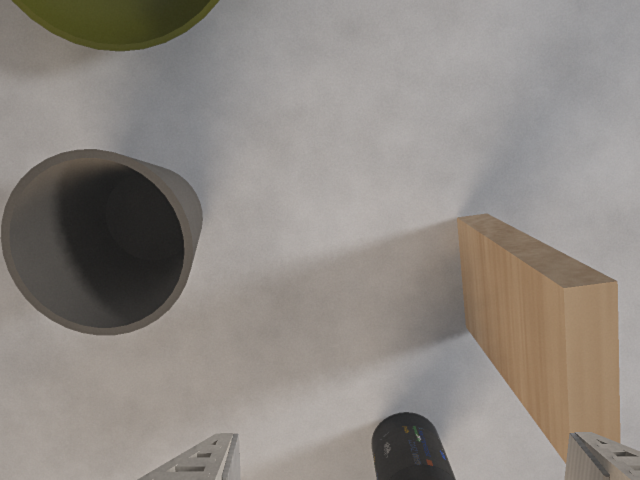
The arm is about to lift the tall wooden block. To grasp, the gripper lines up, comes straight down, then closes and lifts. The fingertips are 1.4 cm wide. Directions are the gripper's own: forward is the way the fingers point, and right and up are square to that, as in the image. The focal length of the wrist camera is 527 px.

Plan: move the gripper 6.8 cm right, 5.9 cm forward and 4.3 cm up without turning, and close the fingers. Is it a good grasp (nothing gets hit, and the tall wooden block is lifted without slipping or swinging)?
Yes

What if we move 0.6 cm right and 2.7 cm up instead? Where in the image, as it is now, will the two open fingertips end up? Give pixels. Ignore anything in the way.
(261, 362) and (601, 362)

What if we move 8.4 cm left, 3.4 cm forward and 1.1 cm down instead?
(5, 426) and (266, 425)

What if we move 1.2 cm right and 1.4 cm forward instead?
(287, 427) and (584, 426)
